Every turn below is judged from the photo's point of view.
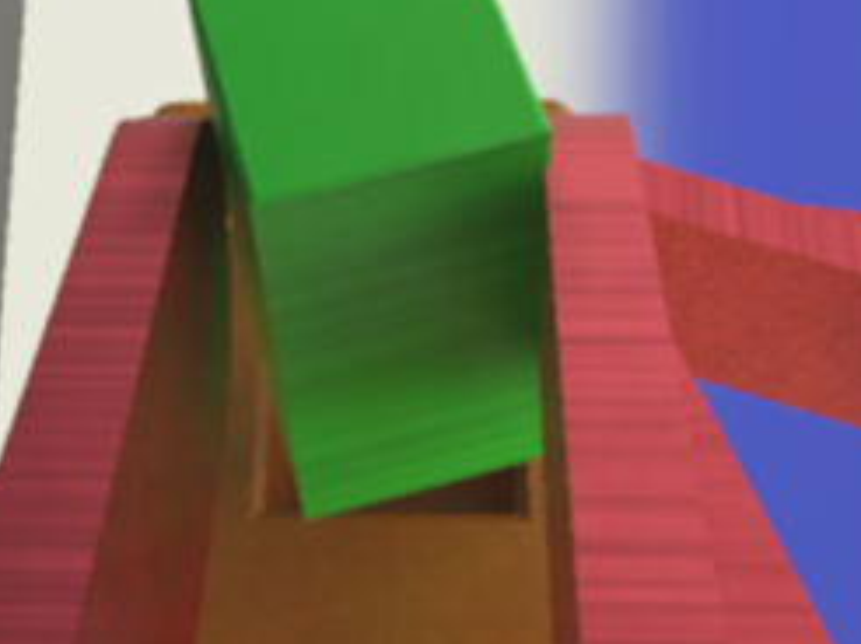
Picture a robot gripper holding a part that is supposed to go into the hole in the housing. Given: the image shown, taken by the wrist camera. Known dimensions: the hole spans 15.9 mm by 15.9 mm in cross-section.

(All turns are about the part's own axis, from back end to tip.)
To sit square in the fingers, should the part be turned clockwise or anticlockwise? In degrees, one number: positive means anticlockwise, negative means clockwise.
-17
